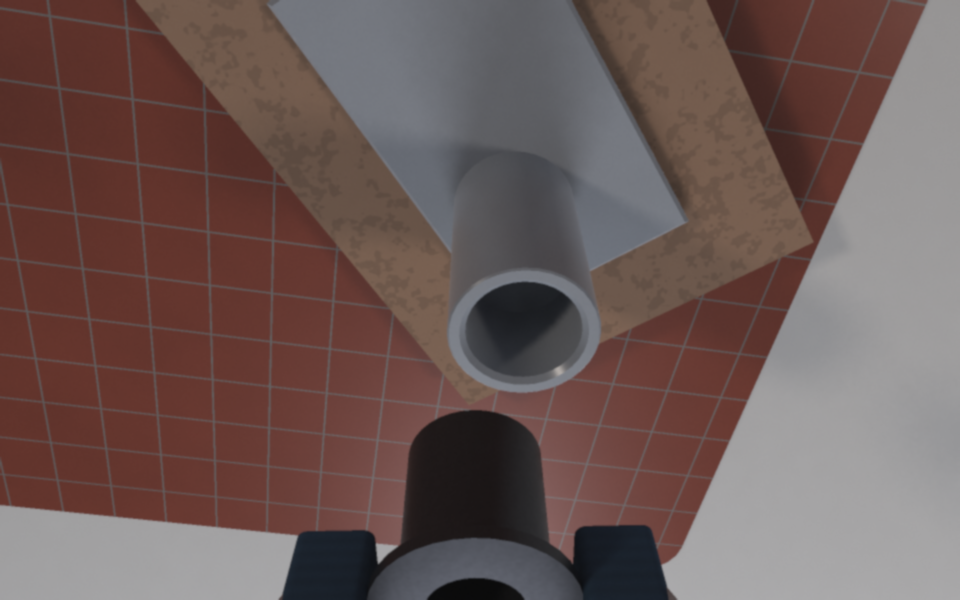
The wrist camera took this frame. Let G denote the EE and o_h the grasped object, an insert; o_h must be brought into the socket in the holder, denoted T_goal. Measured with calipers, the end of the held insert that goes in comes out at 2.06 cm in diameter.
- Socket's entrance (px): [524, 334]
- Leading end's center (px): [474, 460]
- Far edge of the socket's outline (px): [524, 380]
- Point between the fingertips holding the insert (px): [475, 564]
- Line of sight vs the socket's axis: 36°
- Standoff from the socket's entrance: 42 mm
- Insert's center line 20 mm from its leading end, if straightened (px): [474, 567]
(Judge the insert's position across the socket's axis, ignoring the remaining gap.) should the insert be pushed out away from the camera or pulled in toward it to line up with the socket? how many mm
pushed out away from the camera, 7 mm
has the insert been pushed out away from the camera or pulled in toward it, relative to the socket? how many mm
pulled in toward the camera, 7 mm
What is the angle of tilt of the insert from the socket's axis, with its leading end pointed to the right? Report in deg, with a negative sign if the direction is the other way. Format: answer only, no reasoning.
0
